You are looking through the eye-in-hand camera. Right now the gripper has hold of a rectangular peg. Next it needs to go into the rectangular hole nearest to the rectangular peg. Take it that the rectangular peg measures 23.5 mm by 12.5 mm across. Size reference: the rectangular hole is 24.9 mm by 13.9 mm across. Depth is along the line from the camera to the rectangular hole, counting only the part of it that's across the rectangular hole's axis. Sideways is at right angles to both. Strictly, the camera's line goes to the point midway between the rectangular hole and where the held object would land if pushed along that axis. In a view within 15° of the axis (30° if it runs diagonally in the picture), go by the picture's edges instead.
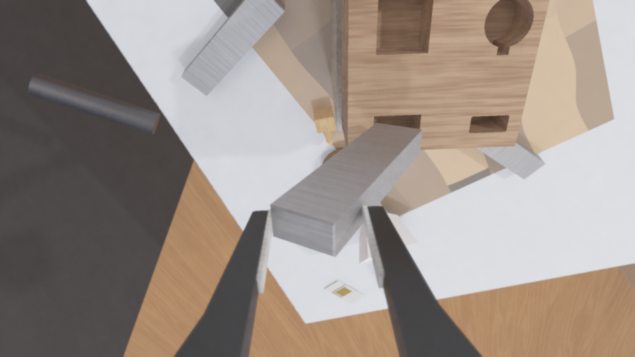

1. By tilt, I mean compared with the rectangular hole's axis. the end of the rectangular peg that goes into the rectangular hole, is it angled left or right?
right
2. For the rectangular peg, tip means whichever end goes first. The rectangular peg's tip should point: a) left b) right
a
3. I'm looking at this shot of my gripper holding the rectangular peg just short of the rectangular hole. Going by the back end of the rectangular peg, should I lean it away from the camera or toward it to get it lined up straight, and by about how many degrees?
Away from the camera, 18.4°
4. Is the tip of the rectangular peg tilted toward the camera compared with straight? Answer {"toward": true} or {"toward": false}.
{"toward": false}
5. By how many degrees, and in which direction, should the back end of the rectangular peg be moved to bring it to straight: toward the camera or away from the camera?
18.4°, away from the camera
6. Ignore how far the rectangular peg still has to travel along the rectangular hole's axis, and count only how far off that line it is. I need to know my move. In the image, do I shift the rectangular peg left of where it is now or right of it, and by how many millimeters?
Right of it, 2 mm
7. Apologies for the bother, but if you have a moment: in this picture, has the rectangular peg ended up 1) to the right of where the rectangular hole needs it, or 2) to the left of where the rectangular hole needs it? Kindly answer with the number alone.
2
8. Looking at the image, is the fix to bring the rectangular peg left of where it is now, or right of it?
The fix is to bring it right.
